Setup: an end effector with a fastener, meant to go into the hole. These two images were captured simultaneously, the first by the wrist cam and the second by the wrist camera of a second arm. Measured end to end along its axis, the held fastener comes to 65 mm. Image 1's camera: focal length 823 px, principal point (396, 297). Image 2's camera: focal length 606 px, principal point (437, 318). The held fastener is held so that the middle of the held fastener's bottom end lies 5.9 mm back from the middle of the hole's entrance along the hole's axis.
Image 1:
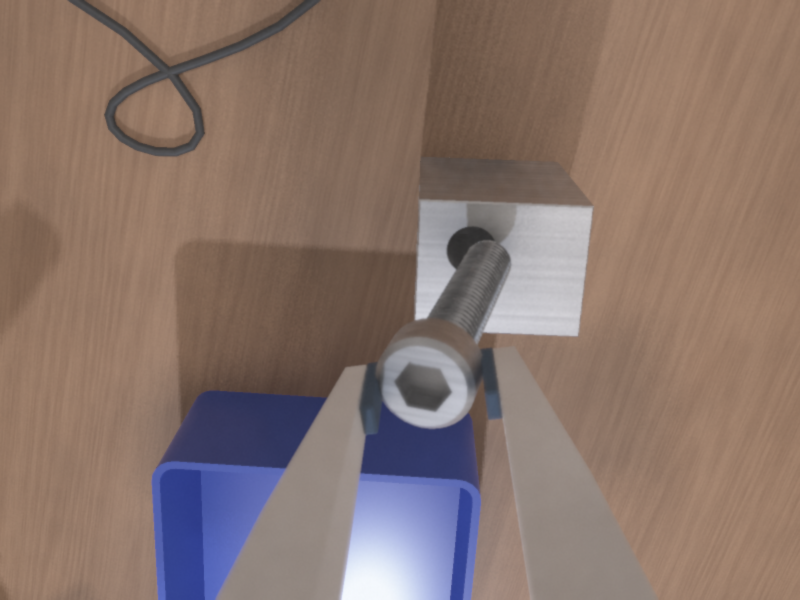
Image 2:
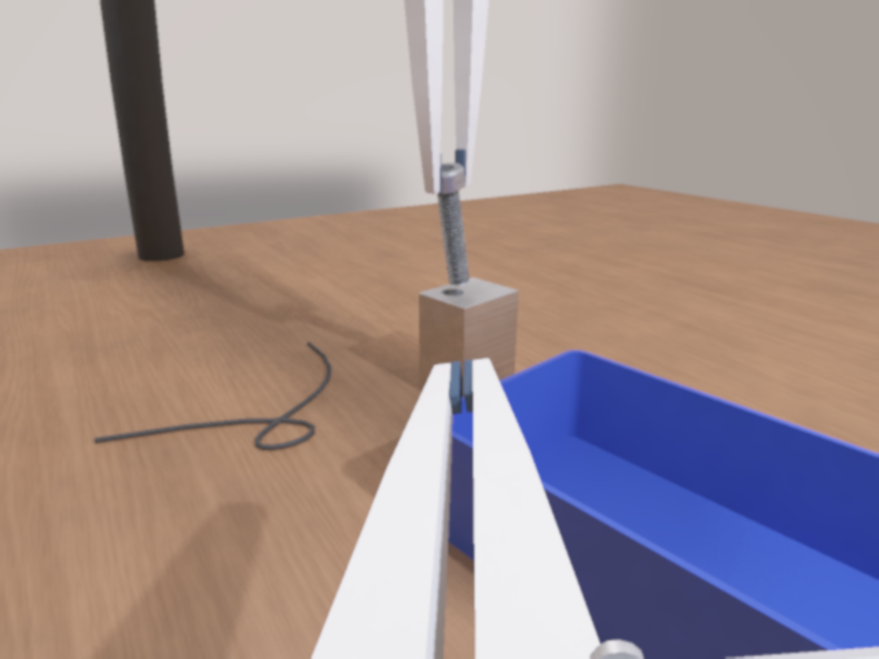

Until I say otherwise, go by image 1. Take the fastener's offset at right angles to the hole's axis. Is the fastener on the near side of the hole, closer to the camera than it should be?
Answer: No

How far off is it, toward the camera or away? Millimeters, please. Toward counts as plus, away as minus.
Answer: -2 mm

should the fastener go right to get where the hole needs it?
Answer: no

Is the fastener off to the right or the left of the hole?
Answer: It's off to the right.

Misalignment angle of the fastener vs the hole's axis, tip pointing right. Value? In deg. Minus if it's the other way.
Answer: +15

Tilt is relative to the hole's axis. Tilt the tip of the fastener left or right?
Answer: Left

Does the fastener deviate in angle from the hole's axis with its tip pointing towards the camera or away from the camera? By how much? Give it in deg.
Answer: 0°
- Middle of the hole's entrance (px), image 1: (471, 250)
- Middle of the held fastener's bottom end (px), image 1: (488, 261)
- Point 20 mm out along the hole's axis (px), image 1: (476, 275)
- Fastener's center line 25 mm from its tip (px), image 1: (468, 300)
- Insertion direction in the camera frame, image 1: [0.03, -0.34, 0.94]
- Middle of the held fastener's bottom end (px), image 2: (459, 281)
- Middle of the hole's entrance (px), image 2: (452, 292)
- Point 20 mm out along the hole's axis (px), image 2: (453, 257)
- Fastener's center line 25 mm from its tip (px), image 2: (454, 240)
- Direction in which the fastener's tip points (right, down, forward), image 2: [0.13, 0.83, 0.54]
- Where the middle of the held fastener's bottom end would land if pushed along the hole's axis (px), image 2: (459, 291)
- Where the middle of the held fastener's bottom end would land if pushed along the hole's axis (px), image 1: (486, 255)

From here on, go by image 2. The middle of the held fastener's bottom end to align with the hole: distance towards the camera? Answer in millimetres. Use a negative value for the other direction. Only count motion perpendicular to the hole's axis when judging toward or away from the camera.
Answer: +2

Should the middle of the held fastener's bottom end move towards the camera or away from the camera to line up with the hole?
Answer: Towards
